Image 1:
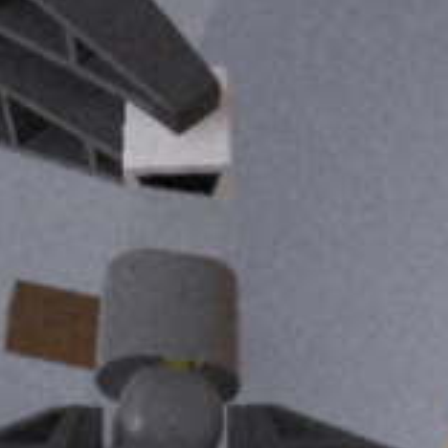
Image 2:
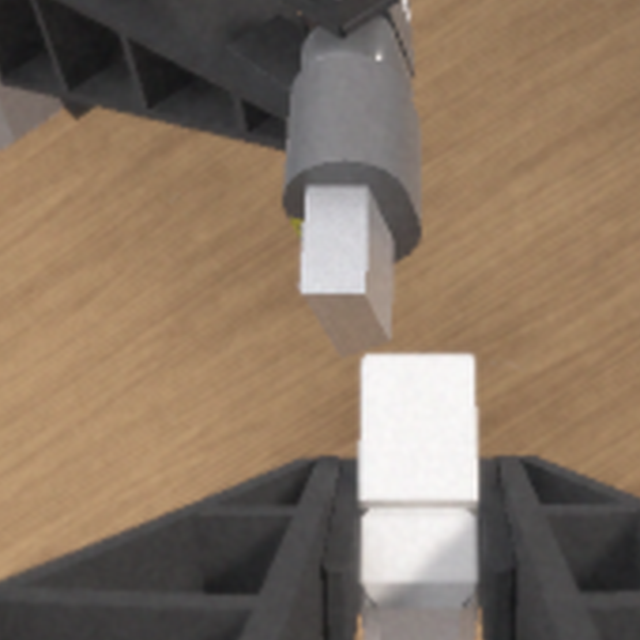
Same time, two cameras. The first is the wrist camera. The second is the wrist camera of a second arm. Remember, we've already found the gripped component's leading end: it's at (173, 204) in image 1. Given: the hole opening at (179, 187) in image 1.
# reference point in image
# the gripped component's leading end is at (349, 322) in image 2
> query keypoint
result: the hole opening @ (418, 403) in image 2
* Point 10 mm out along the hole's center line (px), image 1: (179, 238)
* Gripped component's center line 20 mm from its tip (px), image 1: (169, 321)
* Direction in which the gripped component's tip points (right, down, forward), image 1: [0.05, -0.79, 0.62]
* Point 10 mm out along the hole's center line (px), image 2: (417, 319)
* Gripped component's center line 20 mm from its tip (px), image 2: (354, 173)
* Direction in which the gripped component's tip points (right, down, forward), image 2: [0.00, 0.80, -0.61]
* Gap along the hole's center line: 9.3 mm
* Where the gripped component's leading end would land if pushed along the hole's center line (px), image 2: (347, 401)
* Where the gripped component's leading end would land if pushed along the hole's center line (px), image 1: (173, 157)
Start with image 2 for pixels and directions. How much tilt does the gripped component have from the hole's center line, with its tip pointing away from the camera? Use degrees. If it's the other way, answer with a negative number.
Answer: 1
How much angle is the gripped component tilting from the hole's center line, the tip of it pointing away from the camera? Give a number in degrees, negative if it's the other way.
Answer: 1
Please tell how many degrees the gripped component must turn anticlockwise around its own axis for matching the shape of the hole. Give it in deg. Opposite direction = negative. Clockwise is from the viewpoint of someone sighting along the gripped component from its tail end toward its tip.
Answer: 15
